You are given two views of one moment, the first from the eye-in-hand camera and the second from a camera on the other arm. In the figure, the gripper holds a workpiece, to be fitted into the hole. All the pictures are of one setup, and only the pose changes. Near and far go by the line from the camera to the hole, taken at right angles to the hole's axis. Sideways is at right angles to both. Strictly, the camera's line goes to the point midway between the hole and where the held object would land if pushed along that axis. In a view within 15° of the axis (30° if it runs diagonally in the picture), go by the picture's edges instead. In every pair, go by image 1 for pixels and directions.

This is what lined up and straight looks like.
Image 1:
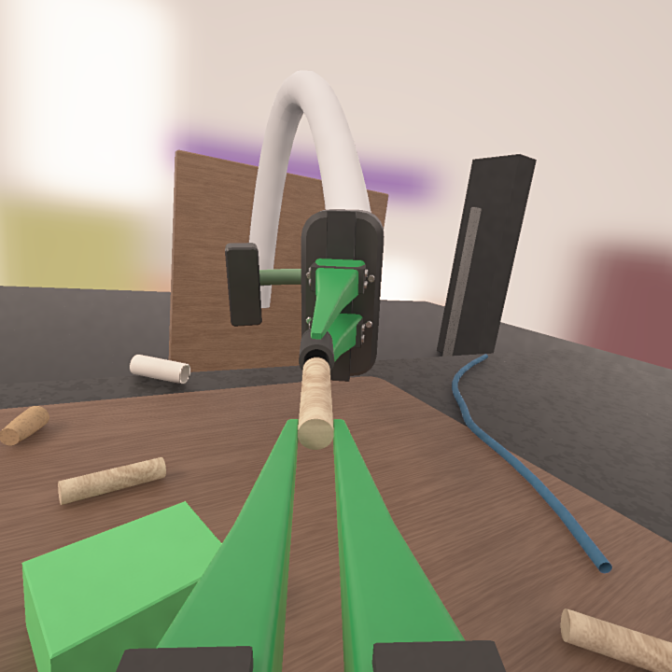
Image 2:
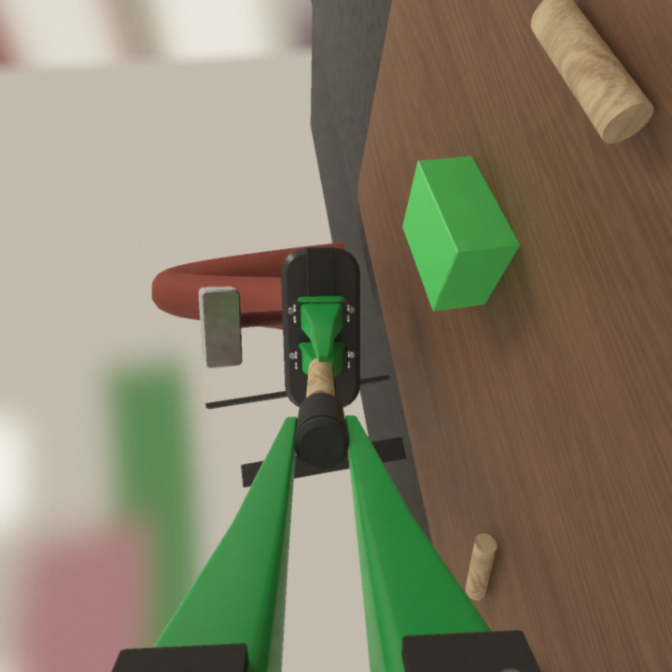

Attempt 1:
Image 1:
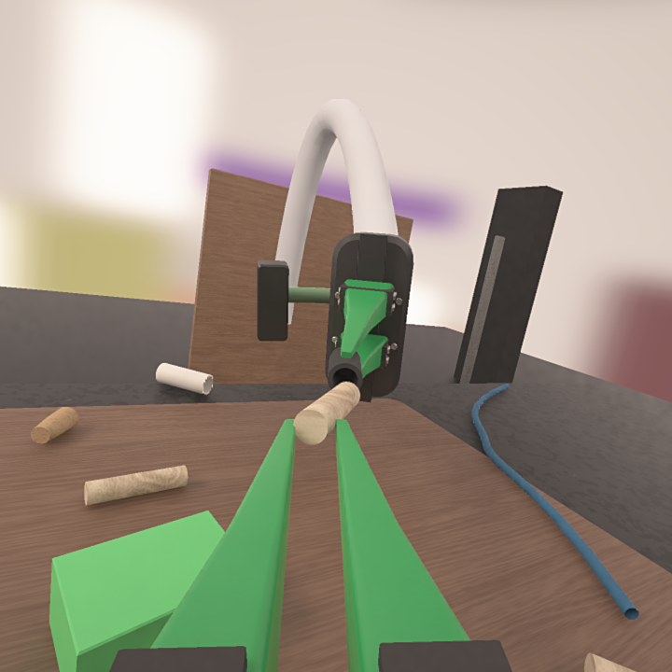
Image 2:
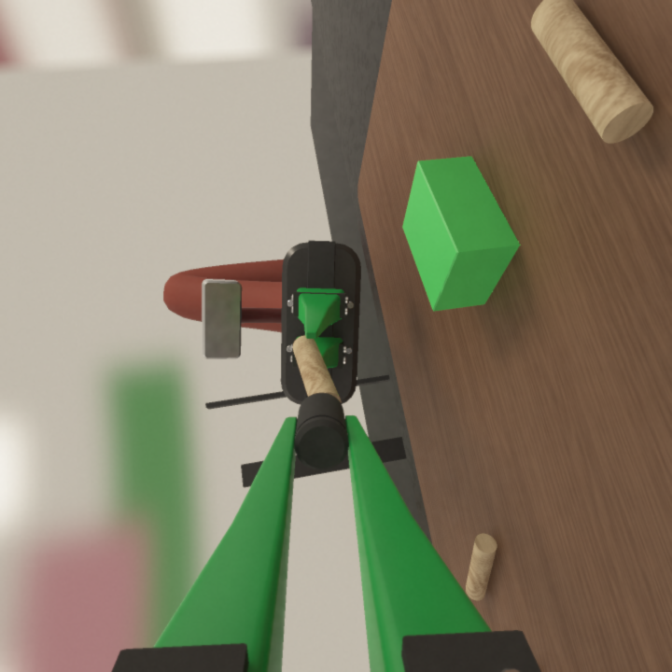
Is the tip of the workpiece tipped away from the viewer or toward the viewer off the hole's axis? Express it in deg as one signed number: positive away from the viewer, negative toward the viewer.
+13.1

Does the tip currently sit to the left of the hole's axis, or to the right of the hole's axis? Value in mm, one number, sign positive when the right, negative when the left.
+0.8

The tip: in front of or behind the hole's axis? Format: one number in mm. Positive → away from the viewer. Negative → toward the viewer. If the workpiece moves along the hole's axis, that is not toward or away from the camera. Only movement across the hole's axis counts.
+2.3

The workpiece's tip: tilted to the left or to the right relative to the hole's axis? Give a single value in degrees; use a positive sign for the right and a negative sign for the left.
+14.0
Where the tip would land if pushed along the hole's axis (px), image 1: (346, 384)

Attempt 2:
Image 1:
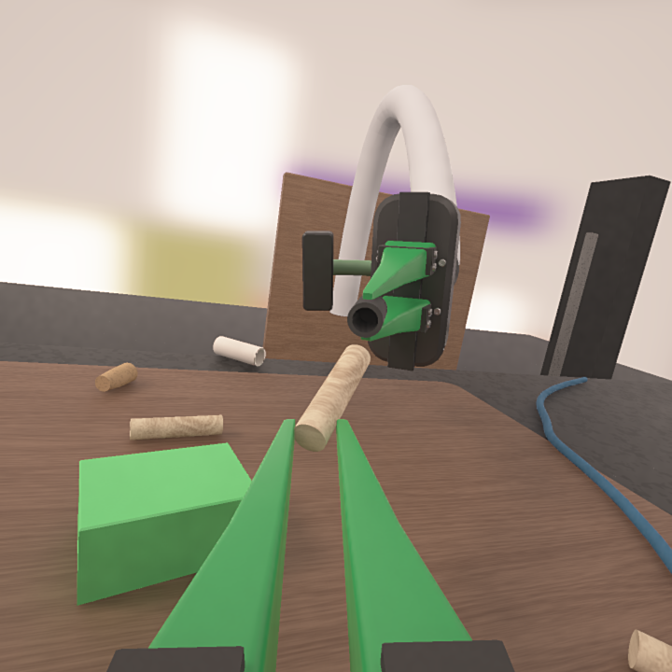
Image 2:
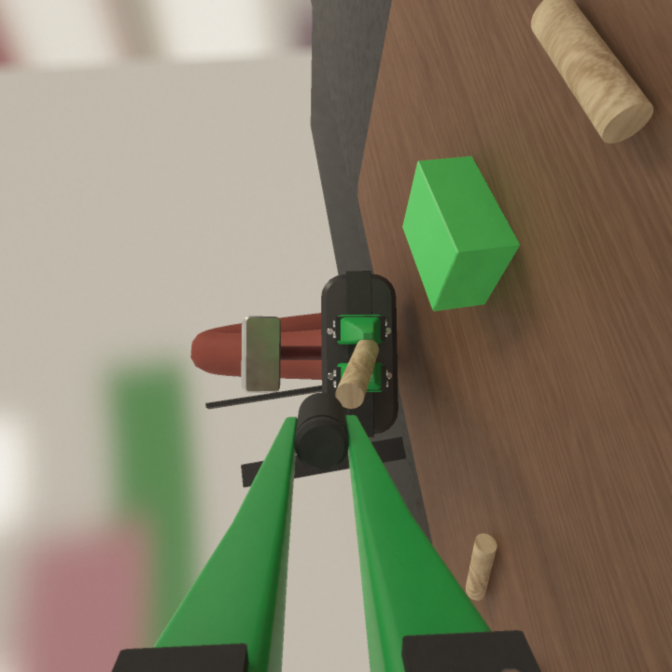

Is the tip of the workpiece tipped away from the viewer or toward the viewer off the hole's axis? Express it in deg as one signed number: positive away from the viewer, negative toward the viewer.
-17.4

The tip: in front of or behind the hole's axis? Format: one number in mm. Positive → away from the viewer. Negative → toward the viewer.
+11.0

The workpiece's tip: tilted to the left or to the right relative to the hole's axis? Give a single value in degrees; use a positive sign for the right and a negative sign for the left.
+2.9
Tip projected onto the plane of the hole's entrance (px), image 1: (362, 344)
